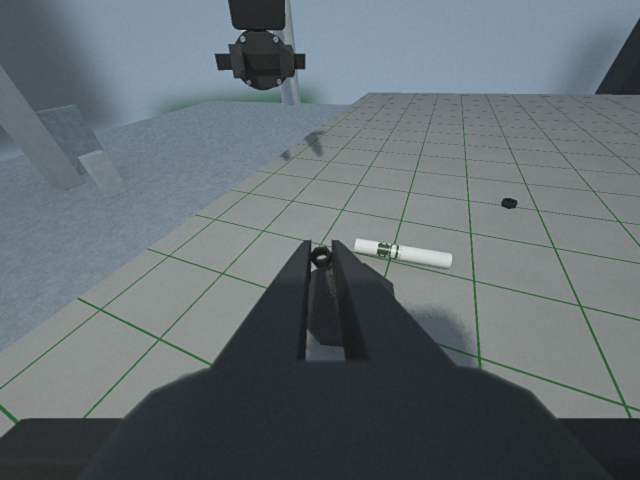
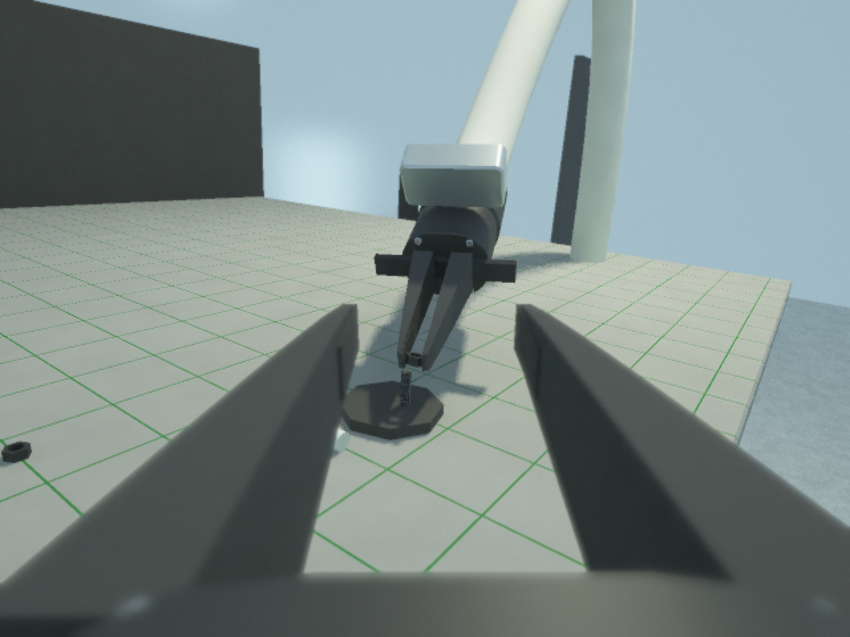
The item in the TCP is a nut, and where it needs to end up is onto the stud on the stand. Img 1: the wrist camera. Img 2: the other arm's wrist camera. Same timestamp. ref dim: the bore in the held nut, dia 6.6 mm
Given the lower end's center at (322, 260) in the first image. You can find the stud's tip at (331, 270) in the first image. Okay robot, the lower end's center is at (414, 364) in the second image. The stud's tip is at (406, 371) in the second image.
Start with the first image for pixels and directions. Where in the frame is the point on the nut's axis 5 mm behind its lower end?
(320, 254)
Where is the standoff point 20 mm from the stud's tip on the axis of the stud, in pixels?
(330, 240)
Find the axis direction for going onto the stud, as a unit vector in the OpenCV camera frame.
[0.05, 0.76, 0.65]
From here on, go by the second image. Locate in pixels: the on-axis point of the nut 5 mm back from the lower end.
(415, 355)
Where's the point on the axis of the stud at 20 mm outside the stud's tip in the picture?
(408, 337)
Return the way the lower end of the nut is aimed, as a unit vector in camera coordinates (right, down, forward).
[-0.20, 0.96, 0.21]
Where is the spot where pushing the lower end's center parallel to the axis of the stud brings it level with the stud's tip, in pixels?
(413, 373)
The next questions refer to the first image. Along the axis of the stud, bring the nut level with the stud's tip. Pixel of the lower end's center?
(322, 268)
